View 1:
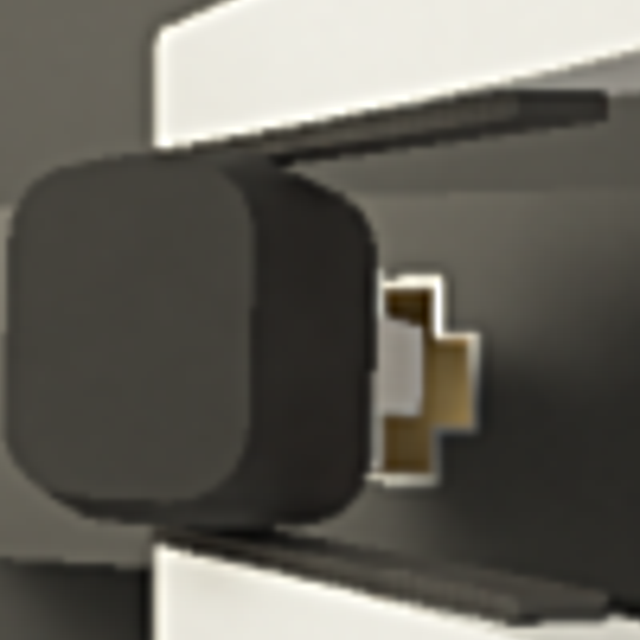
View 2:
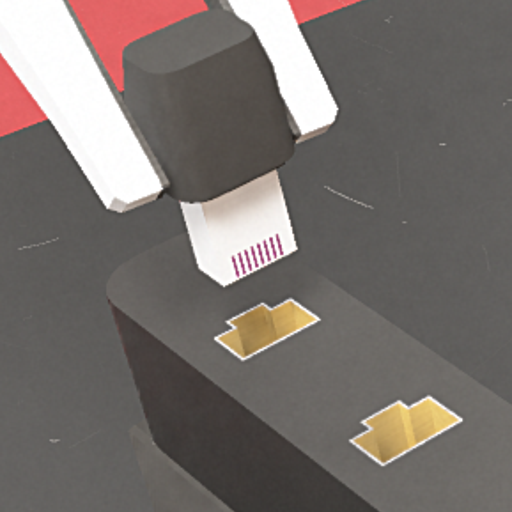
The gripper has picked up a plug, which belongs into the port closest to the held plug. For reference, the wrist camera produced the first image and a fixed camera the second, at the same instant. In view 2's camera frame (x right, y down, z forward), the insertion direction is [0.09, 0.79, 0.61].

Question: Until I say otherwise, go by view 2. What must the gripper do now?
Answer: It's lined up and straight, so push it straight in.
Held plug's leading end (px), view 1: (325, 370)
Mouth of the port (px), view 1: (375, 380)
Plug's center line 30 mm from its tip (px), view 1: (151, 335)
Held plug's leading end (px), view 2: (248, 260)
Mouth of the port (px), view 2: (267, 329)
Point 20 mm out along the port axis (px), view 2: (234, 208)
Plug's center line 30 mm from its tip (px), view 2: (195, 66)
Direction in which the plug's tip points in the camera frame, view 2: [0.09, 0.79, 0.61]
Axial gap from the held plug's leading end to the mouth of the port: 11.6 mm
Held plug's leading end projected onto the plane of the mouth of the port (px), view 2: (267, 329)
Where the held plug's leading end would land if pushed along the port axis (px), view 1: (376, 380)
